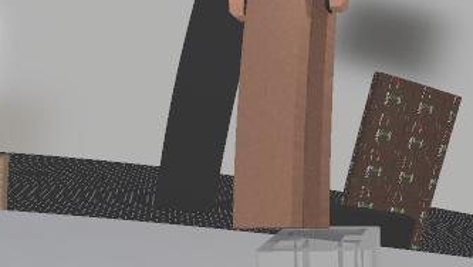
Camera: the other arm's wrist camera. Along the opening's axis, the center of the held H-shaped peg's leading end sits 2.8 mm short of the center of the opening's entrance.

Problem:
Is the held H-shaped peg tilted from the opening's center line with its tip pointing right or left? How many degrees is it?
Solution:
left, 4 degrees

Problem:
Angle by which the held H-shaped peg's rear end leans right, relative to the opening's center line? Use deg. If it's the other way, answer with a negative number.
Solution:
4

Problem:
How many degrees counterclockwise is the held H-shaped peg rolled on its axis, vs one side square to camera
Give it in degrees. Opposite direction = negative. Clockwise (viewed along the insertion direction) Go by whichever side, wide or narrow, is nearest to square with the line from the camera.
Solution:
-35

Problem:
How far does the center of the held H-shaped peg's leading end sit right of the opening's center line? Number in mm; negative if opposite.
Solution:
-10.7

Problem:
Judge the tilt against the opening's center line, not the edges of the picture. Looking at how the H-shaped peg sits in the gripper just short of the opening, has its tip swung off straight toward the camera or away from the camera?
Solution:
Its tip has swung 13° toward the camera.

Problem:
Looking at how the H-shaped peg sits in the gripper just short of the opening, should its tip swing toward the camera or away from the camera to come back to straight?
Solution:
Its tip should swing 13° away from the camera.

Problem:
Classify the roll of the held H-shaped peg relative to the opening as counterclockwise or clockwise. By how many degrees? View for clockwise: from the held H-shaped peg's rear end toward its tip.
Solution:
clockwise, 19 degrees

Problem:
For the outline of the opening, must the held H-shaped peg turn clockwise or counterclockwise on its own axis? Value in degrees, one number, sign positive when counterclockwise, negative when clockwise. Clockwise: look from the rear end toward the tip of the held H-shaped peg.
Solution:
19
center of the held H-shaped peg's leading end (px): (282, 228)
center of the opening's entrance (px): (322, 237)
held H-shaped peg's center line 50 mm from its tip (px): (288, 52)
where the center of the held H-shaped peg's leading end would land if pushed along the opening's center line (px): (282, 238)
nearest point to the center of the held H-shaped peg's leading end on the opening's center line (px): (321, 227)
